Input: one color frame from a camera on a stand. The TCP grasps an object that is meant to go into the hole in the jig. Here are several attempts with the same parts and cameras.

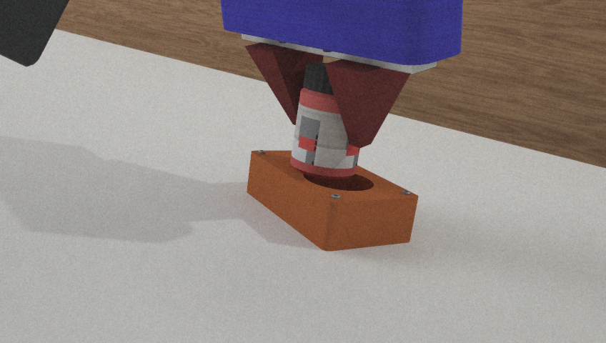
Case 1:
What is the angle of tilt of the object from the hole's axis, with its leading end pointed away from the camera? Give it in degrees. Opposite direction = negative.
0
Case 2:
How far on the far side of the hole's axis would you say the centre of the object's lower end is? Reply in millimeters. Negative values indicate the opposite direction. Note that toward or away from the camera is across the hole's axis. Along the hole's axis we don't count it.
11.6
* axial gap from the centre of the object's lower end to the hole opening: 0.4 mm

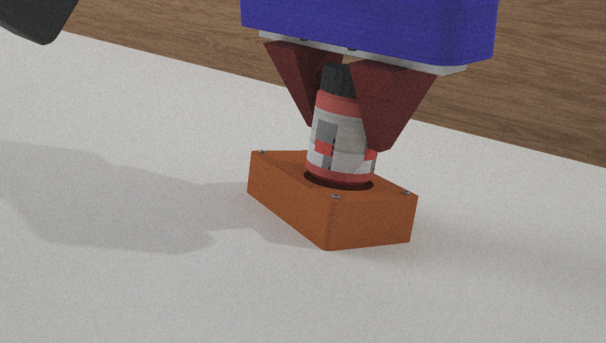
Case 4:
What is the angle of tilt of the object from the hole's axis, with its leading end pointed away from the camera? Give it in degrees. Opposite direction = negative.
1
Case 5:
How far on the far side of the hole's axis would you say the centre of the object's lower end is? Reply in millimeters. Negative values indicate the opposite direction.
2.8
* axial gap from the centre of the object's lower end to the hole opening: 1.8 mm

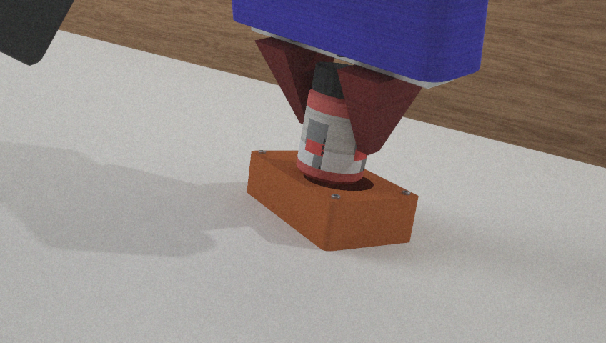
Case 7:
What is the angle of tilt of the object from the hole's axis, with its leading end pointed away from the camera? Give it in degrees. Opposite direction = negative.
3
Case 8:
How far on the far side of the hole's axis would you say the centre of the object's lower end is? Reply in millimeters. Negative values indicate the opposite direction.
5.1
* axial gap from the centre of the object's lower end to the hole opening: 1.2 mm
